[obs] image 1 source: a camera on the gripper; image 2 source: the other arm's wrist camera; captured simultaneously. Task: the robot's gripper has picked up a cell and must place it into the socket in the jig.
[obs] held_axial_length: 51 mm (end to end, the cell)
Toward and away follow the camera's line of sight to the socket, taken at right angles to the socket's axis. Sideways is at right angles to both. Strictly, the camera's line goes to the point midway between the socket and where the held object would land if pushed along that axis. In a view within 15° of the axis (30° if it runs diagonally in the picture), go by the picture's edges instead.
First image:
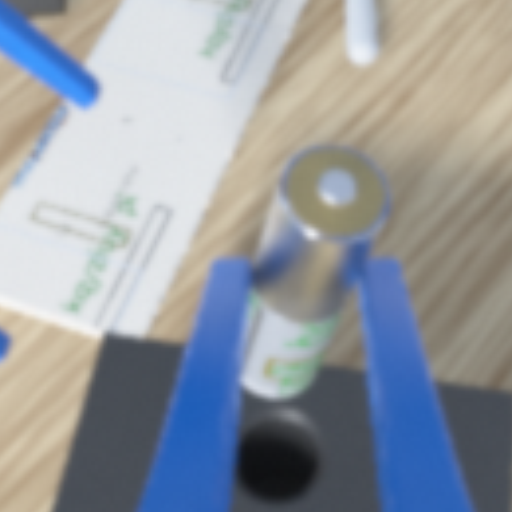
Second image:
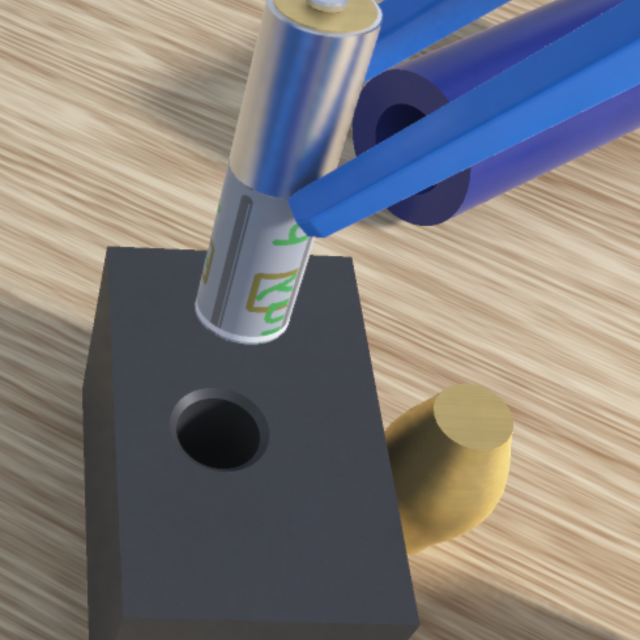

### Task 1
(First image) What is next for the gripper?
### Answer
Tilt the cell's top 9.9° left and 3.2° farther from the camera, pivoting on its leading end. Shift the cell 3.2 mm closer to the camera. Then guide it straight in.
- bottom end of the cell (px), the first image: [274, 353]
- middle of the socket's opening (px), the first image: [277, 455]
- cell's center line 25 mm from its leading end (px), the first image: [301, 281]
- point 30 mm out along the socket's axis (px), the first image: [273, 379]
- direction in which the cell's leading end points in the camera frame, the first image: [-0.18, 0.61, 0.77]
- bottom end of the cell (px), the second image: [241, 314]
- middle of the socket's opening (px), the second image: [219, 428]
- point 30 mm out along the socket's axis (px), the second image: [257, 322]
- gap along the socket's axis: 32.3 mm
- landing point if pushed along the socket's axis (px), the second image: [202, 430]
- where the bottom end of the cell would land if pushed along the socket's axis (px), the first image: [277, 438]
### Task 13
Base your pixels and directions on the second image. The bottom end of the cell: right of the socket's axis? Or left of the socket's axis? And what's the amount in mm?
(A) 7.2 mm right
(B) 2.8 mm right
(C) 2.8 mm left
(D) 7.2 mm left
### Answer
C
